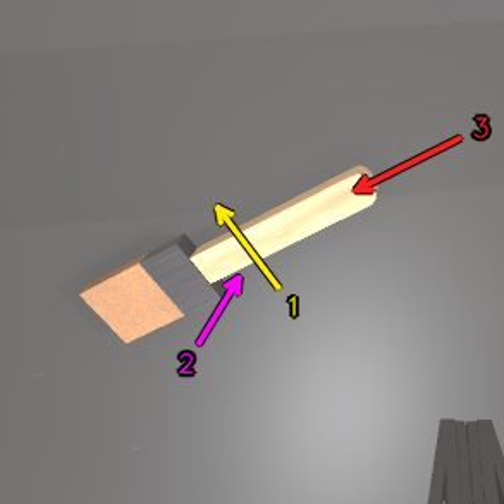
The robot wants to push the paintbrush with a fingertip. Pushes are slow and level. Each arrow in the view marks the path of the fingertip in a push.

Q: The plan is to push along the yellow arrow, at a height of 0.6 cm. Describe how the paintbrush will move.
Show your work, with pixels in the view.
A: The push goes from (278, 287) to (217, 207).
In the view, it goes mostly up.
The center of mass is at (208, 263).
The push's line passes right of the center of mass.
Pushing up, right of the center of mass, turns it counterclockwise.
Answer: It slides, and turns counterclockwise by about 25° (seen from above).
